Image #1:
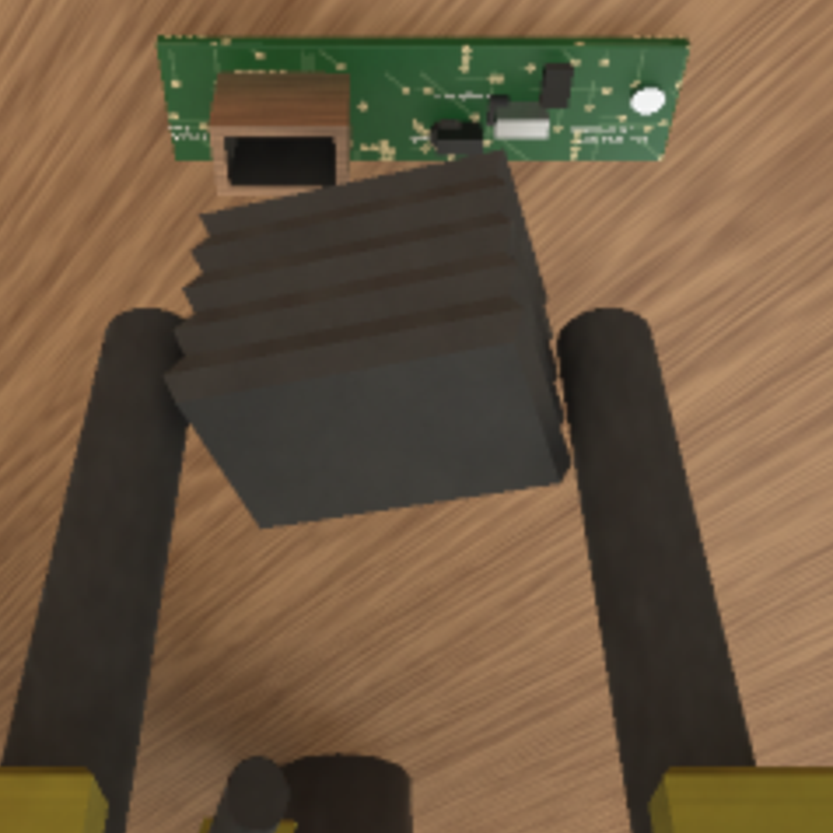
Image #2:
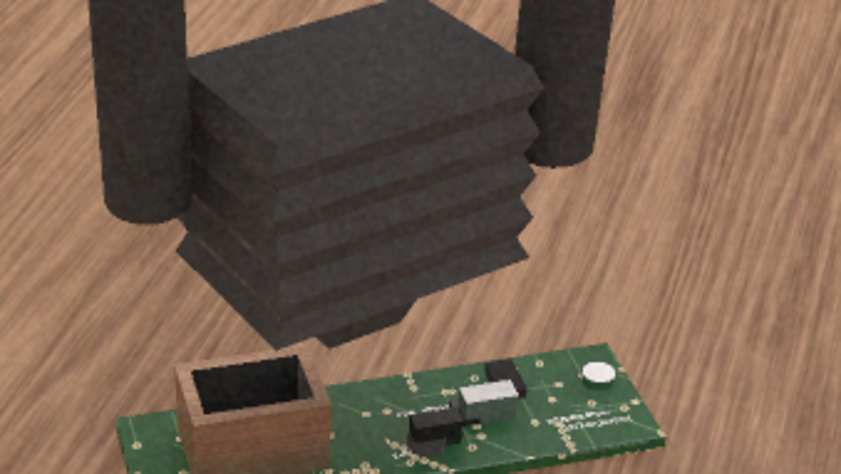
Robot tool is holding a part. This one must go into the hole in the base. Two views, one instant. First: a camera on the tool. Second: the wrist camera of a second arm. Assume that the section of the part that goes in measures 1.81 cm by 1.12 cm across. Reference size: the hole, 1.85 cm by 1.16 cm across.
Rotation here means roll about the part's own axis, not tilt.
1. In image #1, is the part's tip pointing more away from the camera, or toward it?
Away
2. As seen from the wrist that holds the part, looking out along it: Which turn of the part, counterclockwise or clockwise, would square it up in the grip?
Clockwise
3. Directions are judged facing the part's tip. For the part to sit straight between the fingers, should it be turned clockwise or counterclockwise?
Counterclockwise
